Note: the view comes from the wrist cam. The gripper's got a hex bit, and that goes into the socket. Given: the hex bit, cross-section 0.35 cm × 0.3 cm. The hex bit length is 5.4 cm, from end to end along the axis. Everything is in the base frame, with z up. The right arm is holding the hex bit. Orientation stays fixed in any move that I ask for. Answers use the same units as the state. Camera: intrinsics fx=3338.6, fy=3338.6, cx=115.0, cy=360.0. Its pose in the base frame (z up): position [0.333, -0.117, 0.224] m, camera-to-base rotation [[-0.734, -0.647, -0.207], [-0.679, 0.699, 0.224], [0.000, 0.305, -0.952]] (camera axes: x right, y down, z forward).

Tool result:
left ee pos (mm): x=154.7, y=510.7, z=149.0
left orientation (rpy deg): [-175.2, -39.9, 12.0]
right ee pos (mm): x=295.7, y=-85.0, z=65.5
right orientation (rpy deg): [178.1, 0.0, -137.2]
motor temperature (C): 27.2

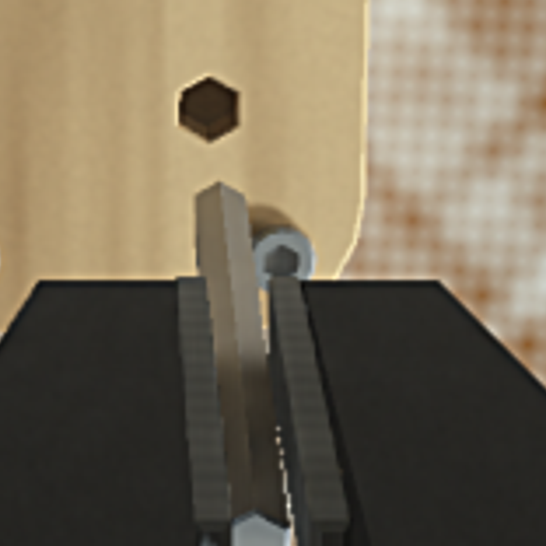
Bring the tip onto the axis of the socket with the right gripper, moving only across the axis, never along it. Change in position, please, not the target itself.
x=0.1, y=-0.1, z=0.0

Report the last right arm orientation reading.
[178.1, 0.0, -137.2]

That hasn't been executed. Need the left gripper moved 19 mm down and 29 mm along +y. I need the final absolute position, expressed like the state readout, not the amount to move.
x=154.7, y=539.7, z=130.0
